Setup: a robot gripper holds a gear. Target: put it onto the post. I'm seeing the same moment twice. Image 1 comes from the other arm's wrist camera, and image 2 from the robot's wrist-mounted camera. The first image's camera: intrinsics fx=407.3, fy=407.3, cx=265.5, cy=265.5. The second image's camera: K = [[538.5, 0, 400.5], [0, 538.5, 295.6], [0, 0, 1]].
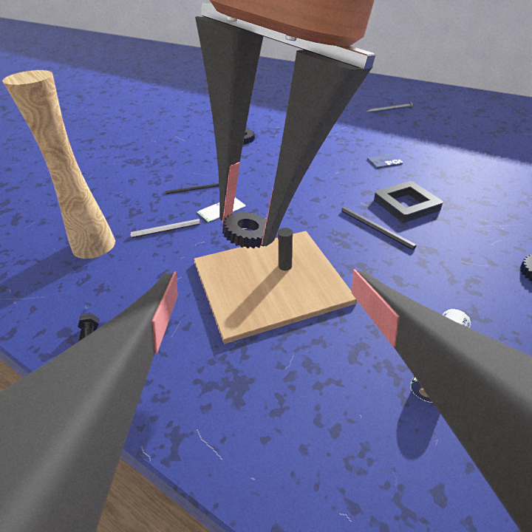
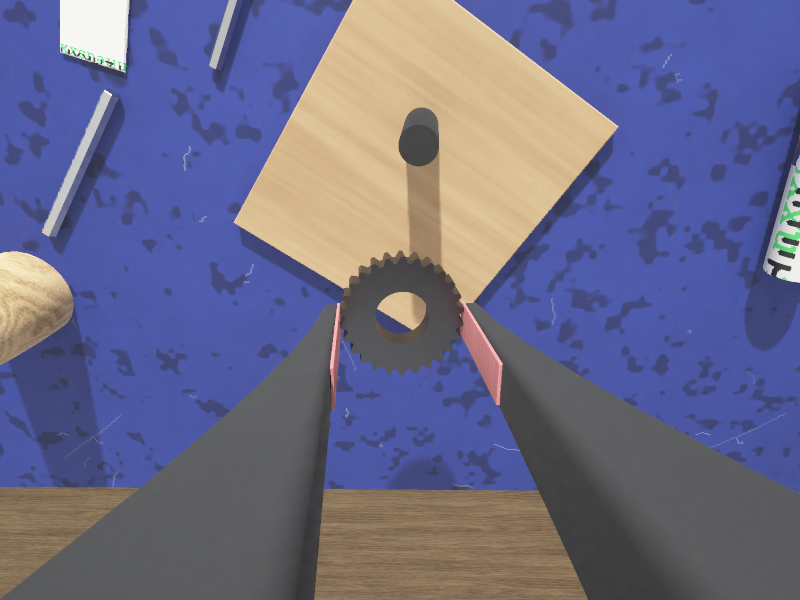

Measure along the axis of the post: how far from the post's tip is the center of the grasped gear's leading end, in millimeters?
20.7 mm
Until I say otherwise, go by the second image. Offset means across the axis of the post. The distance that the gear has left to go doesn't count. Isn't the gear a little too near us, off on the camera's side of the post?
No
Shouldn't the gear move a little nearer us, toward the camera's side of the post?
Yes
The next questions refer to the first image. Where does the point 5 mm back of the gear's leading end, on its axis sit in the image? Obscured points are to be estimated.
(247, 227)
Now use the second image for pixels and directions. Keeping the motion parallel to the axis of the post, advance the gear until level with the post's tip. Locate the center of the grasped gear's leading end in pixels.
(404, 277)
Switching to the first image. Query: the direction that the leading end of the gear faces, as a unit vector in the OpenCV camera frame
[-0.17, 0.78, 0.60]
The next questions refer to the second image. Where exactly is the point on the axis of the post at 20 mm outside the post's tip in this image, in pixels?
(416, 162)
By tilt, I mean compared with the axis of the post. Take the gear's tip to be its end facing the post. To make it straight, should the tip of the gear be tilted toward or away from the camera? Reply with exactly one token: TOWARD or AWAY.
TOWARD
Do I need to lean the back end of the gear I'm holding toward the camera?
No.
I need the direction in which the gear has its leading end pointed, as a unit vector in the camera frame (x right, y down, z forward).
[-0.08, -0.29, 0.95]
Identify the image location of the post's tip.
(418, 145)
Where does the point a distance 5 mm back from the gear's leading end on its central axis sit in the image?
(401, 314)
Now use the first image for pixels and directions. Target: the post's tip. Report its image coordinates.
(285, 232)
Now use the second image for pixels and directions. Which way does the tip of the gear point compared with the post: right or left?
Left
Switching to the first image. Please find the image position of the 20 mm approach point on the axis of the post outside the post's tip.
(285, 209)
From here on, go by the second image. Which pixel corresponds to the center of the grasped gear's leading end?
(400, 308)
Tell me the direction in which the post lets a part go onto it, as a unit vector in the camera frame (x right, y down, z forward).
[0.06, -0.45, 0.89]
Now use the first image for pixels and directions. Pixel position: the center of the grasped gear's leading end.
(246, 234)
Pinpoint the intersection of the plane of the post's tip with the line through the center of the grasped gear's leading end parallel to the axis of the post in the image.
(248, 258)
